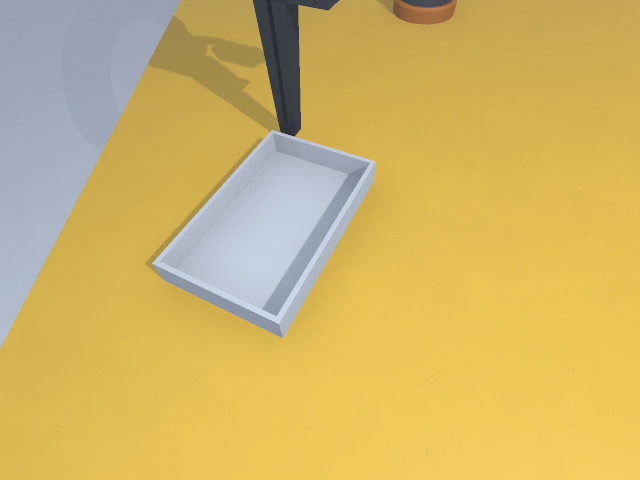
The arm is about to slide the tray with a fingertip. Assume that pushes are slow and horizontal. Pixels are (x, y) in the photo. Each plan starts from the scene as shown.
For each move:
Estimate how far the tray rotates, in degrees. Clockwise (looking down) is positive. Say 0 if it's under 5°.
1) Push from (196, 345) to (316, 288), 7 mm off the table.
-23
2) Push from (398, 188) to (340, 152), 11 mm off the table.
-21
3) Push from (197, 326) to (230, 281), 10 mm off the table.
0
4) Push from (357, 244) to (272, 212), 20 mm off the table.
0
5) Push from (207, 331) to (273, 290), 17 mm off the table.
-10
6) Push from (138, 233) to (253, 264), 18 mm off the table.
-31
